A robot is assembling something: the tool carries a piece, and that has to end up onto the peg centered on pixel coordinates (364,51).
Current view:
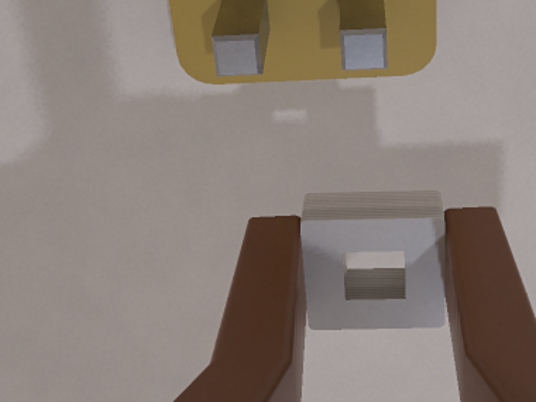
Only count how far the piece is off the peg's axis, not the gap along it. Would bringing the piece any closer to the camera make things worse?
No
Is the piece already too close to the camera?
No
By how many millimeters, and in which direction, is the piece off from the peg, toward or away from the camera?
14.6 mm away from the camera
